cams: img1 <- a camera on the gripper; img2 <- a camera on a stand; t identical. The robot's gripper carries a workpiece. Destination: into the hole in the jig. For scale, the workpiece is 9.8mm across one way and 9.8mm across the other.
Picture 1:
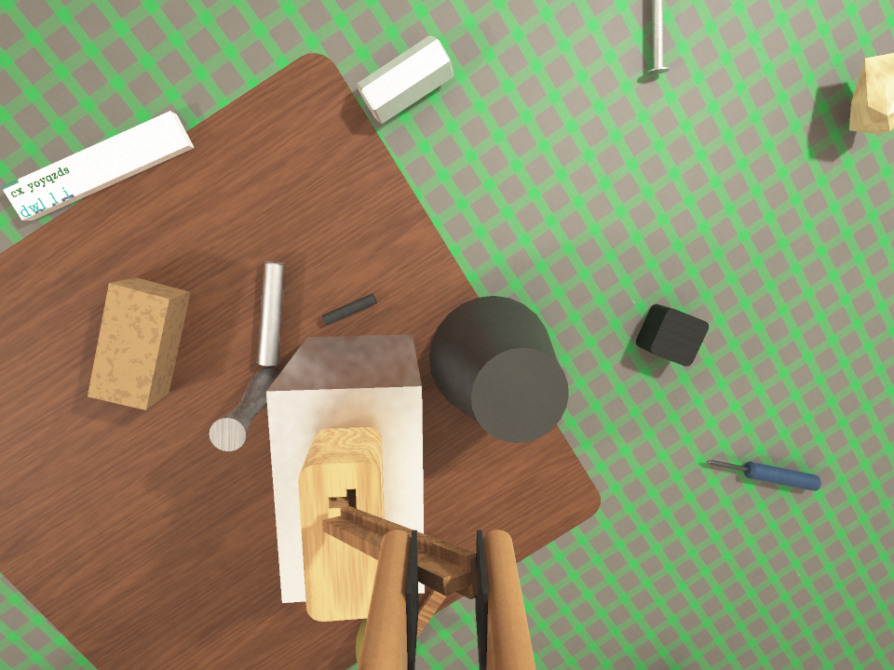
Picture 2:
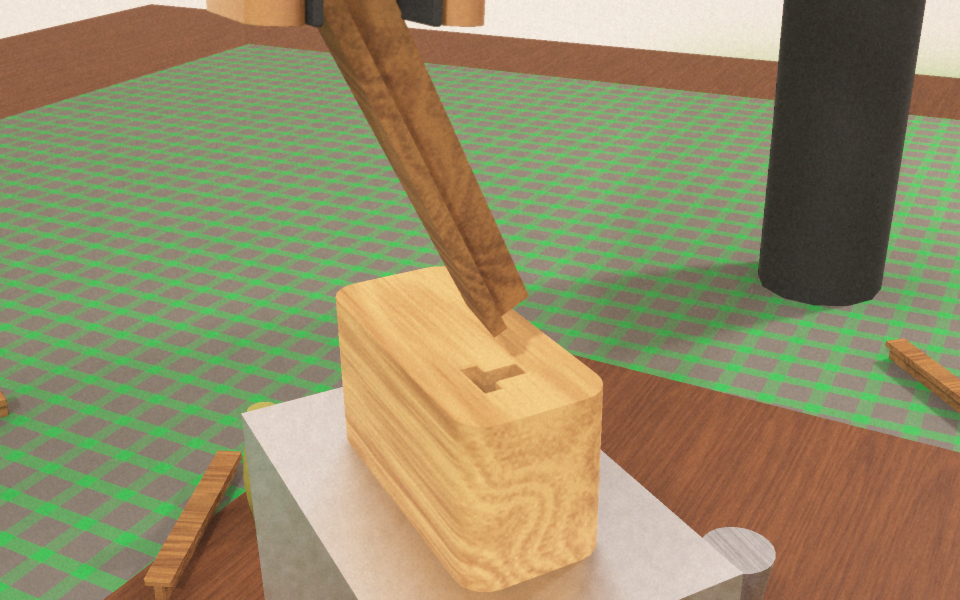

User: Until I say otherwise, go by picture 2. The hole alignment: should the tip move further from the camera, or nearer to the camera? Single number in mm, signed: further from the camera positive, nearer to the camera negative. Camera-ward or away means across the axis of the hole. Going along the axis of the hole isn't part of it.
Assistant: -0.6
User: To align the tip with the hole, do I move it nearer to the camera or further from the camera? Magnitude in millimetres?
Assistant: nearer, 0.6 mm
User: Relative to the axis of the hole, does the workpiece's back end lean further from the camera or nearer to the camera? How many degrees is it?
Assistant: nearer, 29°
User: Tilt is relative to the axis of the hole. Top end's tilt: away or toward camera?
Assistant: toward
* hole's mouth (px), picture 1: (342, 503)
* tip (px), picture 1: (335, 522)
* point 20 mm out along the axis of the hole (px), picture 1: (337, 532)
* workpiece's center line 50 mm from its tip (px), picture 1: (401, 552)
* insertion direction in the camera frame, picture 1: [-0.10, -0.20, 0.97]
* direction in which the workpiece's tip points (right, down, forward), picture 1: [-0.54, 0.12, 0.83]
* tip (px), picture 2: (502, 307)
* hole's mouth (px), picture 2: (497, 372)
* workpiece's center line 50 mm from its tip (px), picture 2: (409, 119)
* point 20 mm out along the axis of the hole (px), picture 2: (496, 275)
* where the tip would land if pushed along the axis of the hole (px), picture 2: (503, 371)
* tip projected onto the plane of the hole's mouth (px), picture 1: (339, 503)
